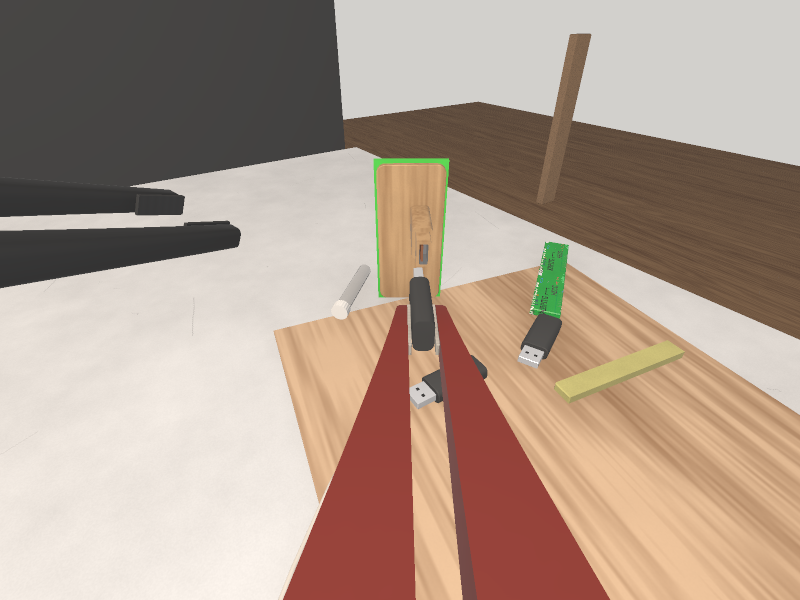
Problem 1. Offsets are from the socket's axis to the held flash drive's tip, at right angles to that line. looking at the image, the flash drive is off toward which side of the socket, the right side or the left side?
the left side

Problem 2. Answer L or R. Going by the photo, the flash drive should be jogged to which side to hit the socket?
R

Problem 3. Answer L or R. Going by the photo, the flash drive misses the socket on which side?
L
